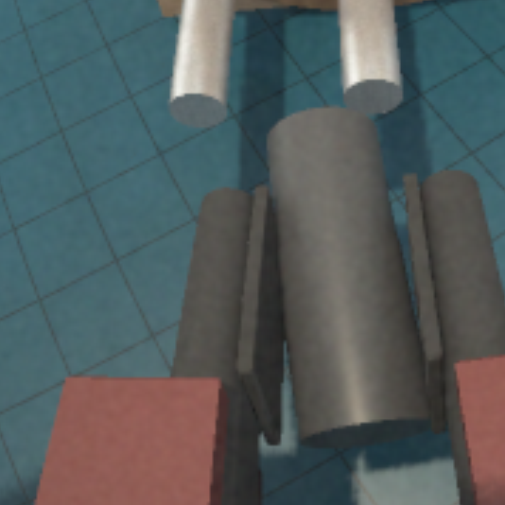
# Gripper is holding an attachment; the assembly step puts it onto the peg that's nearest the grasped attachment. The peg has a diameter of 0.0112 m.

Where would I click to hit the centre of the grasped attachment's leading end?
(322,137)
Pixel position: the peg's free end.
(373,97)
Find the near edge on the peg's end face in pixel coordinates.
(372,79)
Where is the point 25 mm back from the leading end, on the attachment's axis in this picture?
(341,270)
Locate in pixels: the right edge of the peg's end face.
(403,95)
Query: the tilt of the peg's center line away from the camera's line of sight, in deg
54
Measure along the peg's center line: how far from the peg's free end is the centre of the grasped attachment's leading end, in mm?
11.5 mm
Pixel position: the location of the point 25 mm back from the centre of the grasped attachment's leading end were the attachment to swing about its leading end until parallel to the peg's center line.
(327,270)
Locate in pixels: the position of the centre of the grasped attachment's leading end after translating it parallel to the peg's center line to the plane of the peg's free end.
(320,84)
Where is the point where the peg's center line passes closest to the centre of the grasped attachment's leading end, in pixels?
(377,149)
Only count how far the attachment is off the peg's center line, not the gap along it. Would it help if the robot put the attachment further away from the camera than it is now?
Yes
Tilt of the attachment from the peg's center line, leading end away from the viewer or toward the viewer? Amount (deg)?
1° toward
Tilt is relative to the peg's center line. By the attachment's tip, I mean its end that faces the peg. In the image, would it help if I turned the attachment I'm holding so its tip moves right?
Yes
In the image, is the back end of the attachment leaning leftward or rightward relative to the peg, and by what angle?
Rightward, 5°
